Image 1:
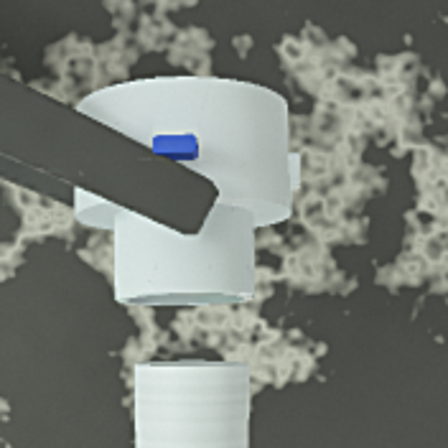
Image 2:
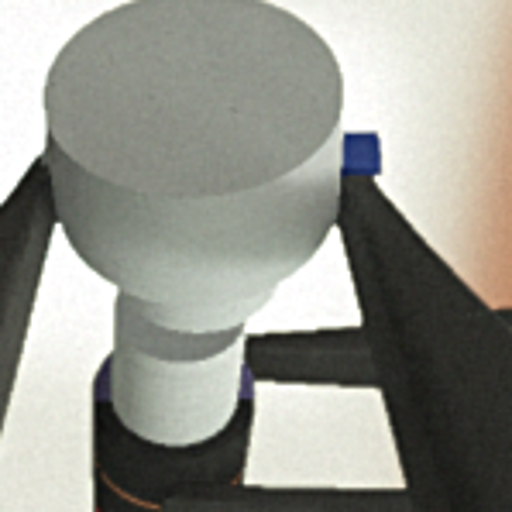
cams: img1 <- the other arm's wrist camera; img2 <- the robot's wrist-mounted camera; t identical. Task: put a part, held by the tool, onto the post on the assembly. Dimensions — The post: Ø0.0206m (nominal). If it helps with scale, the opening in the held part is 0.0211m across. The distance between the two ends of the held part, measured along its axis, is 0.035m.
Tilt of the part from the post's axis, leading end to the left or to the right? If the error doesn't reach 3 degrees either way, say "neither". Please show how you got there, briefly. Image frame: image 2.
Leading end at [199, 264]
30 mm back along its center line: [194, 115]
If it were straight, that would be at [213, 111]
The difference has a component of 18.6 px to the left
At about 7.86 px/mm, that's 18.6 / 7.86 = 2.4 mm
Its tail end leans asin(2.4 / 30) = 5° that way, so its leading end points to the right
Final answer: right
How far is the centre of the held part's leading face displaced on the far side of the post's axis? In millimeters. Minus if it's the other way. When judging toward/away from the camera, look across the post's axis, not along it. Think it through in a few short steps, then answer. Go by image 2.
Image 2: leading end at [199, 264], post at [180, 308]
Image 1: leading end at [185, 299], post at [192, 363]
Let g be the gap along the axis, d the offset away from image 2's camera, and s the offset to the right in image 2
s ≈ 2.4 mm
In image 2 it looks 6.4 mm out along the axis: 0.62 g + 0.78 d - 0.01 s = 6.4
In image 1 it looks 11.4 mm out along the axis: 1.0 g - 0.01 d - 0.05 s = 11.4
Solving: g = 11.5 mm, d = -0.9 mm
Final answer: -0.9
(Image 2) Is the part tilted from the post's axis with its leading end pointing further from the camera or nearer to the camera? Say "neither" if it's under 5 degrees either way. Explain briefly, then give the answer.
If it were straight, the part would be seen about 41° from end-on
It's seen about 39° from end-on
Its tail end leans 41 - 39 = 2° nearer to the camera, so its leading end points further from the camera
Final answer: neither
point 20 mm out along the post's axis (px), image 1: [192, 253]
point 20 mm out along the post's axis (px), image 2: [186, 218]
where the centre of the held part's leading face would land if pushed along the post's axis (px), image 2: [195, 314]
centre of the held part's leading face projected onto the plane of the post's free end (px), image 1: [185, 364]
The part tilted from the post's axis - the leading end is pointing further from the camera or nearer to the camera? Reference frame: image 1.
nearer
